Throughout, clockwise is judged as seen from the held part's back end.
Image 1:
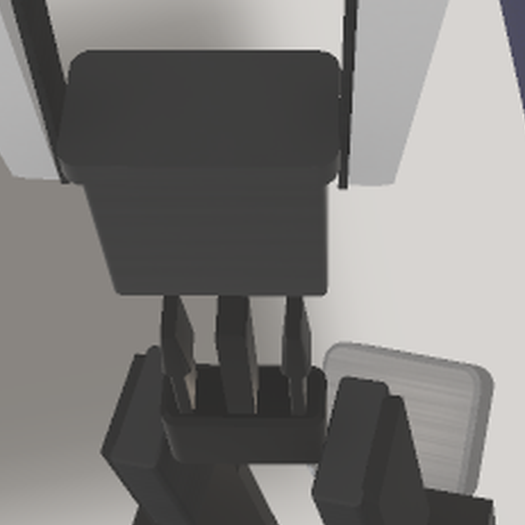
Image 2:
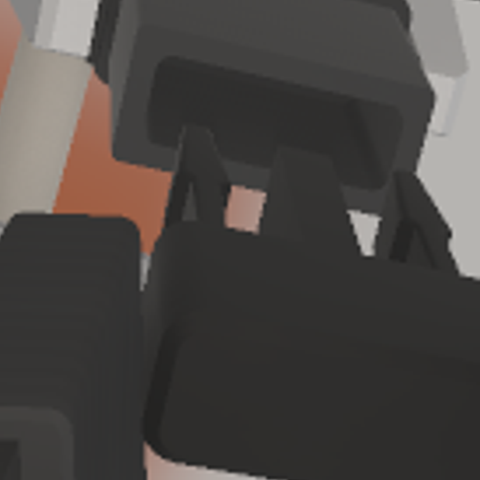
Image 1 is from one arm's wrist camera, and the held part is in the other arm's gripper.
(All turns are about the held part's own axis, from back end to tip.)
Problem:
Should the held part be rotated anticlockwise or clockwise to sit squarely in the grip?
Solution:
anticlockwise

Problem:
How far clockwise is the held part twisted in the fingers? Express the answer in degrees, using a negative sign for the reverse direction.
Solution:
13
